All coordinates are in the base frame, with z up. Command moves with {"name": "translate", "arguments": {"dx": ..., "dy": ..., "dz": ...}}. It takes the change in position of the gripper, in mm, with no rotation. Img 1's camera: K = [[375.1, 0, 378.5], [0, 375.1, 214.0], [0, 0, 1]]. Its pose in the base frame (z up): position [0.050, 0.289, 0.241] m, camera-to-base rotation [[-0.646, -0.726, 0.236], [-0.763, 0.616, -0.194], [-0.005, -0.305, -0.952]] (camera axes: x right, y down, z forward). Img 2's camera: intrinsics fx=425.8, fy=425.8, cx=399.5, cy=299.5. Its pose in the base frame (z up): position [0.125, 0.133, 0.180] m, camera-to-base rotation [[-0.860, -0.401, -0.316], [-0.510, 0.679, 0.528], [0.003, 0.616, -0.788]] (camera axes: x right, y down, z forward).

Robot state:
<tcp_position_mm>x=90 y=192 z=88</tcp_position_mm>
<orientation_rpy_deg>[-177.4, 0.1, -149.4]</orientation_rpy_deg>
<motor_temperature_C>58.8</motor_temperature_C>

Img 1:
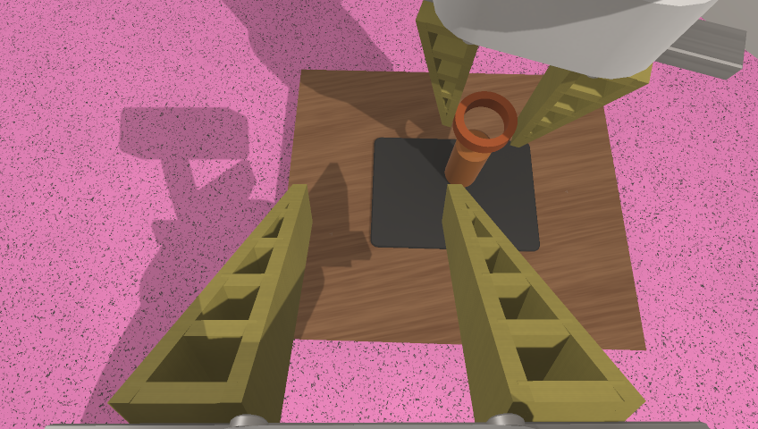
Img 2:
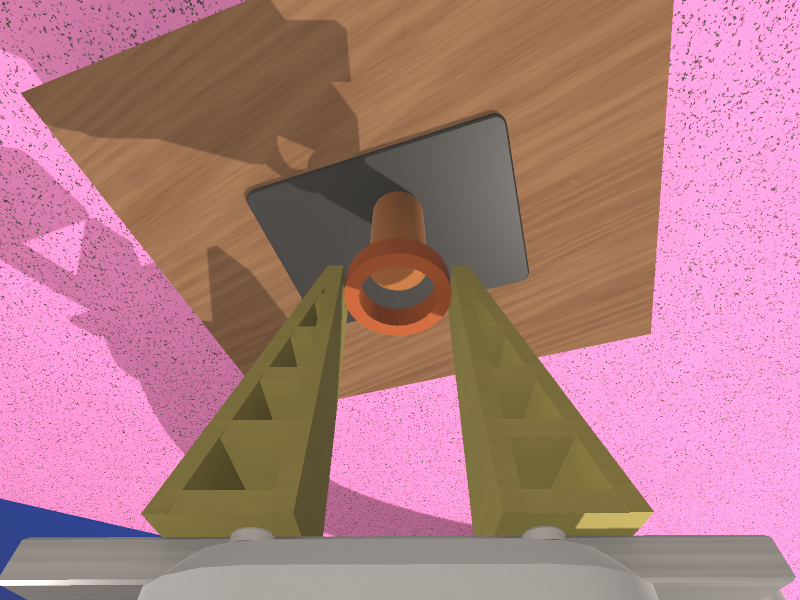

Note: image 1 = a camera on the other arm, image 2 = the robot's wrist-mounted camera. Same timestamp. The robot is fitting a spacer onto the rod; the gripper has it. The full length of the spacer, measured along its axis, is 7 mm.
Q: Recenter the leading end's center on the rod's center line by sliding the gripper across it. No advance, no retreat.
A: {"name": "translate", "arguments": {"dx": -2, "dy": 3, "dz": 0}}

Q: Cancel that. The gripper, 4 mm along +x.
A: {"name": "translate", "arguments": {"dx": 4, "dy": 0, "dz": 0}}
